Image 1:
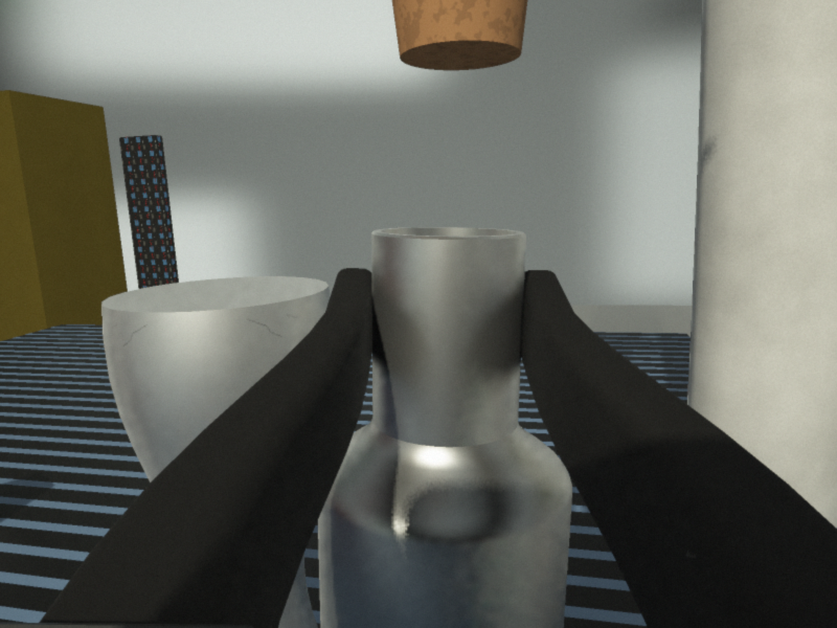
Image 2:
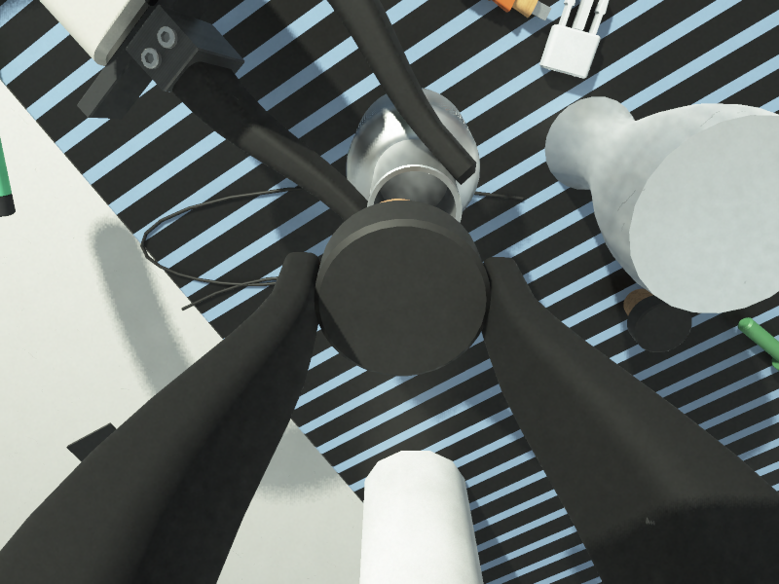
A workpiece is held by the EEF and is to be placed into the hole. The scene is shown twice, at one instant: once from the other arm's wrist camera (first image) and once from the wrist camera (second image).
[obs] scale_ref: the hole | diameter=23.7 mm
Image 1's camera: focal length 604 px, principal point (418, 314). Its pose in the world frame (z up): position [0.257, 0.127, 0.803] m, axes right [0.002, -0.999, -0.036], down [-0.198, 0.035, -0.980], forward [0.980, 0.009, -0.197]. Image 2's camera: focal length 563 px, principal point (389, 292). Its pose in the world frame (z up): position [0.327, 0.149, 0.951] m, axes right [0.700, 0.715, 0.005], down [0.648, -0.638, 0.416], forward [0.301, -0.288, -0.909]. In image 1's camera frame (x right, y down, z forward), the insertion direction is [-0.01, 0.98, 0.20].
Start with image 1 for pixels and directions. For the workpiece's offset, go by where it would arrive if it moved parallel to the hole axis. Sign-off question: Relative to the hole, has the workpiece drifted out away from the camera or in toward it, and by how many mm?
In toward the camera, 5.1 mm

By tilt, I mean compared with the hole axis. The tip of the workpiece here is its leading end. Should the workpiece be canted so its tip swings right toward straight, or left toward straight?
Left

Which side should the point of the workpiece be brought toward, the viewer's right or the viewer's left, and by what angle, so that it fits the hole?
The viewer's left, 2°

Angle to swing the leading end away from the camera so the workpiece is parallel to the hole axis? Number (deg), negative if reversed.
1

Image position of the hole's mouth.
(448, 231)

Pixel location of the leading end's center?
(460, 56)

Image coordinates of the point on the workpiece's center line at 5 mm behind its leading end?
(459, 23)

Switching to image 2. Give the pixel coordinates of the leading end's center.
(397, 237)

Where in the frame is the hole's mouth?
(414, 212)

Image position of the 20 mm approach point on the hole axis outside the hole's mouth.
(415, 237)

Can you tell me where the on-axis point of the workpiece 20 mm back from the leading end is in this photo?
(400, 272)

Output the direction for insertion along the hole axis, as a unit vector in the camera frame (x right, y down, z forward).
[0.03, -0.44, 0.90]

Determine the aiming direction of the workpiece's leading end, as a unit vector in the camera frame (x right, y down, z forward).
[-0.01, -0.44, 0.90]

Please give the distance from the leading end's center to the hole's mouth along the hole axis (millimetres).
27.9

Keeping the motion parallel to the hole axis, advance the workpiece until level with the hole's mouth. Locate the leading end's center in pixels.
(399, 202)

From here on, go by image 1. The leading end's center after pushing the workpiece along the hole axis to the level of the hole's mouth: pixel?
(456, 233)
